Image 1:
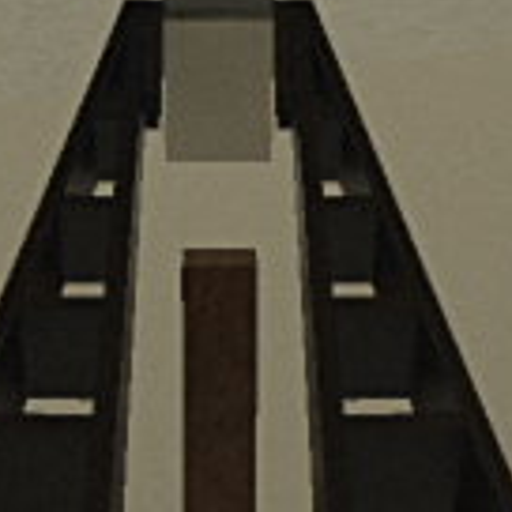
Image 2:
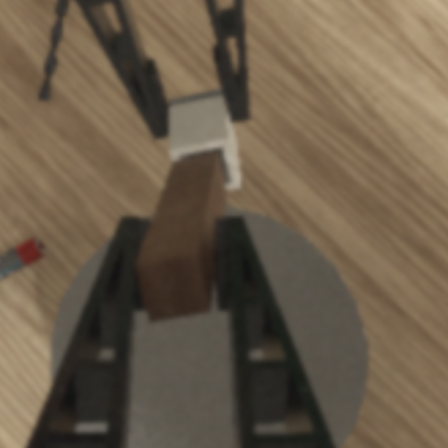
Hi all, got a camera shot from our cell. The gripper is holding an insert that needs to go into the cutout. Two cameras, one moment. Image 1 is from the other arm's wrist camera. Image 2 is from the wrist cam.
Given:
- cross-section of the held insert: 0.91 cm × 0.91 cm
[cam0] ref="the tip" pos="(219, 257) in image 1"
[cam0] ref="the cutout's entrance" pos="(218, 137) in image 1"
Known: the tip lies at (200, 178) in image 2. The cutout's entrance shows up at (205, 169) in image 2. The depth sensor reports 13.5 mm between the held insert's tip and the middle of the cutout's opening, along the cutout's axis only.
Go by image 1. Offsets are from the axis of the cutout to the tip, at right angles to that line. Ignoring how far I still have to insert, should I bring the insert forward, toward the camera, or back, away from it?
I should bring it back.
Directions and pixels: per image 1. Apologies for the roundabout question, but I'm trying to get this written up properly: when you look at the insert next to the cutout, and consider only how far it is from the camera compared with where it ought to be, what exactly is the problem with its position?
It's too close to the camera
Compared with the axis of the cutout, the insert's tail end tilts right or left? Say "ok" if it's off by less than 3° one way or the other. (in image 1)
ok
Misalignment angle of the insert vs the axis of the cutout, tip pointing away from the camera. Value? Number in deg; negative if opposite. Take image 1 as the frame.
20
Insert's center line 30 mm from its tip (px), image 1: (219, 480)
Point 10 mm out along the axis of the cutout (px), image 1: (218, 206)
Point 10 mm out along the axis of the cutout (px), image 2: (206, 195)
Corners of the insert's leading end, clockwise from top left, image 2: (172, 160), (217, 151), (227, 195), (182, 204)
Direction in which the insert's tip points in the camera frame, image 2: [0.08, -0.04, 1.00]
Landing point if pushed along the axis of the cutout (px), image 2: (198, 143)
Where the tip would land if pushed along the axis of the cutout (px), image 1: (219, 164)
